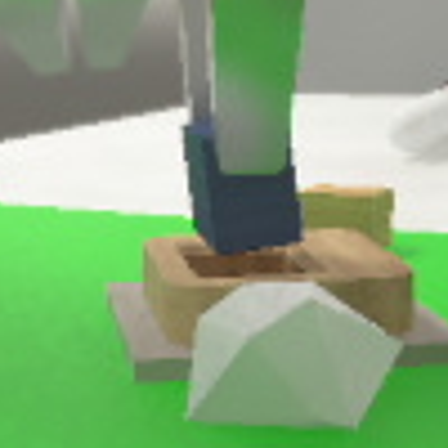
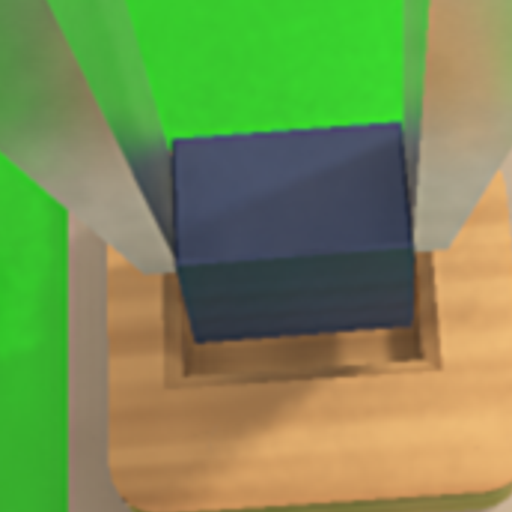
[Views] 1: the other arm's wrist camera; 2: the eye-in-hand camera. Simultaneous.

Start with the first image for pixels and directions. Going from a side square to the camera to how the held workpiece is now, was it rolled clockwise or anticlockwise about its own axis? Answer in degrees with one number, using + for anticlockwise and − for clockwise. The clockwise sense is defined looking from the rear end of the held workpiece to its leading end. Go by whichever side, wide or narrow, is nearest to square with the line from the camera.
+9

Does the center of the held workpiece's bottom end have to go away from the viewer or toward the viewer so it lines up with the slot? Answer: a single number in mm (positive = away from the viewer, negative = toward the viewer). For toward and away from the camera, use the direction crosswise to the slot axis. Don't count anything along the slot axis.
-0.4

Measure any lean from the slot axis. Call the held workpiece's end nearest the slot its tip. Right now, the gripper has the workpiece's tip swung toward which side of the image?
Right

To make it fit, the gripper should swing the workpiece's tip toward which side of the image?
Left

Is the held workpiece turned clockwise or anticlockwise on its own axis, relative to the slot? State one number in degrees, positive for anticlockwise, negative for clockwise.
+1
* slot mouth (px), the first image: (247, 257)
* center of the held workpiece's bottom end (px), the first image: (247, 238)
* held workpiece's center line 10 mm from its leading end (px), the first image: (240, 185)
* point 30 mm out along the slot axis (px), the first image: (245, 95)
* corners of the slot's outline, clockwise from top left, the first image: (184, 246), (284, 241), (316, 270), (206, 275)
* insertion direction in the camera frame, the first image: [0.02, 1.00, 0.05]
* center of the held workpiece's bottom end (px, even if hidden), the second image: (300, 277)
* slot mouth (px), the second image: (298, 287)
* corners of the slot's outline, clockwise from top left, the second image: (176, 221), (412, 205), (424, 355), (180, 372)
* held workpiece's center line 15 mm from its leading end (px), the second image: (293, 218)
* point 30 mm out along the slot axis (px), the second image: (283, 193)
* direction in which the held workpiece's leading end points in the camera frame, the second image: [0.02, 0.46, 0.89]
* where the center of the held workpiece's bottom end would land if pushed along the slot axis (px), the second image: (301, 287)
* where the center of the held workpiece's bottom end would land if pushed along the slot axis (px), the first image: (247, 257)

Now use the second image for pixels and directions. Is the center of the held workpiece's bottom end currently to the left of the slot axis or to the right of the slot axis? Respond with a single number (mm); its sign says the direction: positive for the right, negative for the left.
+0.4
